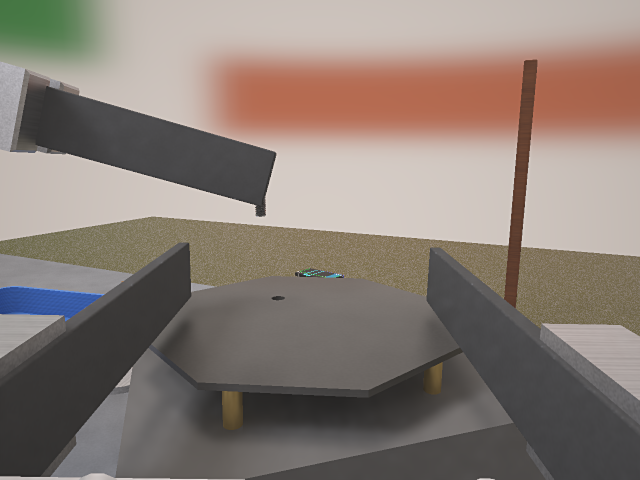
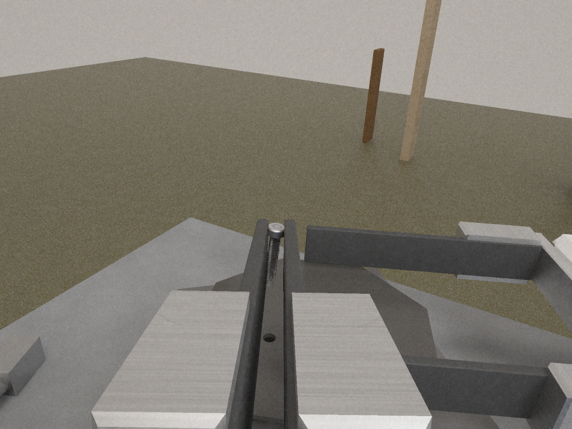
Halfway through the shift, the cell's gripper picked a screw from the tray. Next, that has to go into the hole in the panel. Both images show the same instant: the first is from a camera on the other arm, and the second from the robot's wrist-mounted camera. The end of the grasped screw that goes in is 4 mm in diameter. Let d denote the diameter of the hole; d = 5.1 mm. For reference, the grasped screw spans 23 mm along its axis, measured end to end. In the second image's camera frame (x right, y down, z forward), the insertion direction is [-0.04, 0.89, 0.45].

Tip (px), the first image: x=260, y=215
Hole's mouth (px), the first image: x=278, y=298
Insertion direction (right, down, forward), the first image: [-0.01, 0.98, 0.18]
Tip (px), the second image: x=269, y=282
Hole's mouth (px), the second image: x=269, y=337
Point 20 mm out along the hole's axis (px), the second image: x=270, y=296
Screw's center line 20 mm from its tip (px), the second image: x=275, y=233
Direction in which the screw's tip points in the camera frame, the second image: [-0.12, 0.88, 0.45]
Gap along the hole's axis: 30.7 mm
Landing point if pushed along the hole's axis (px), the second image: x=267, y=348
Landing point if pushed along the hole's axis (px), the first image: x=262, y=297
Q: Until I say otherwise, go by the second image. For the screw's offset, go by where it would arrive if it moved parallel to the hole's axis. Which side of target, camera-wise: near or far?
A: Near.
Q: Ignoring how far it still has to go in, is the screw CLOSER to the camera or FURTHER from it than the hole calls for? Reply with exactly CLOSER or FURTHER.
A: CLOSER
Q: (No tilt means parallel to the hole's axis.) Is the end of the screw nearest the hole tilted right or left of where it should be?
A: left
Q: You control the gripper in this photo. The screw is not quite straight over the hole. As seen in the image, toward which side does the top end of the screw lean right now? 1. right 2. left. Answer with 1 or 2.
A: 1
